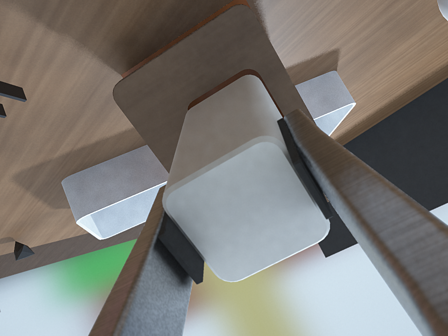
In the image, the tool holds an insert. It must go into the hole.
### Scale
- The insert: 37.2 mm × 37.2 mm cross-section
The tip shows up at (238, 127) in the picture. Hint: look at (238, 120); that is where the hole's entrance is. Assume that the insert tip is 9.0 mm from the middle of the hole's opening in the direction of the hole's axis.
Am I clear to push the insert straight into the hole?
Yes. It's lined up and straight, so slide it straight in.
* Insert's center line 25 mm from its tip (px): (240, 148)
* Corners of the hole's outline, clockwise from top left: (181, 107), (253, 63), (293, 132), (225, 171)
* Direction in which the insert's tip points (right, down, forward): [0.00, -0.42, 0.91]
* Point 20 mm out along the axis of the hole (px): (240, 135)
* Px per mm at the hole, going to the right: 2.2
